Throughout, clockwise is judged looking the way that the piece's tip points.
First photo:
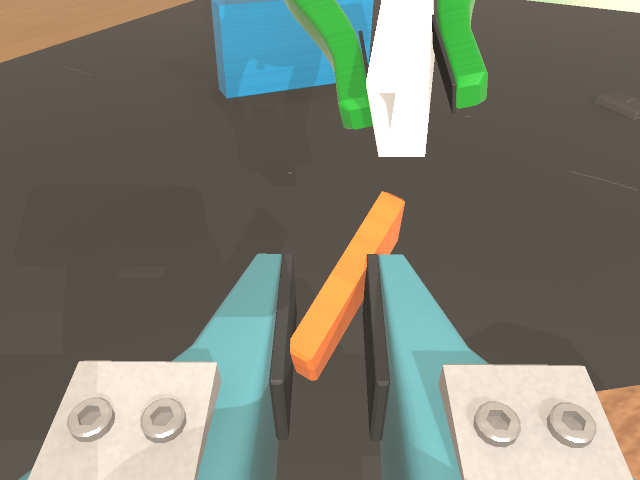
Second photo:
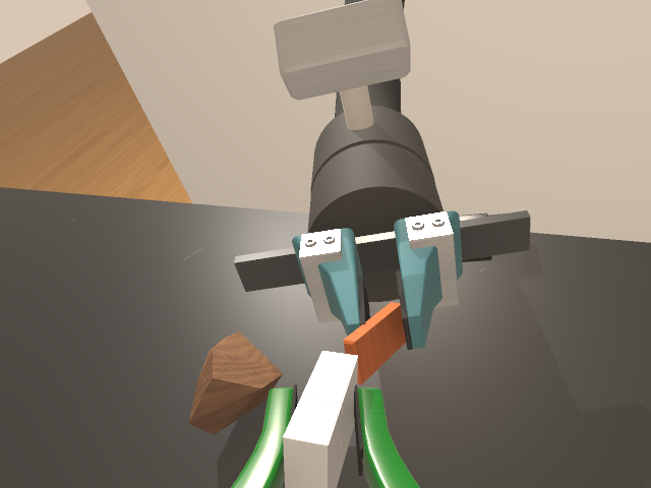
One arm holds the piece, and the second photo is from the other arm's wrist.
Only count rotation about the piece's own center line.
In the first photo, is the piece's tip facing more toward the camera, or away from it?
away
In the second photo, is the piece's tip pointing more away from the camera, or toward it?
toward
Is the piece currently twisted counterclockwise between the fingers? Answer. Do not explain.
yes
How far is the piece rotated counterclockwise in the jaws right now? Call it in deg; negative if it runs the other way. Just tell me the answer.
2.1
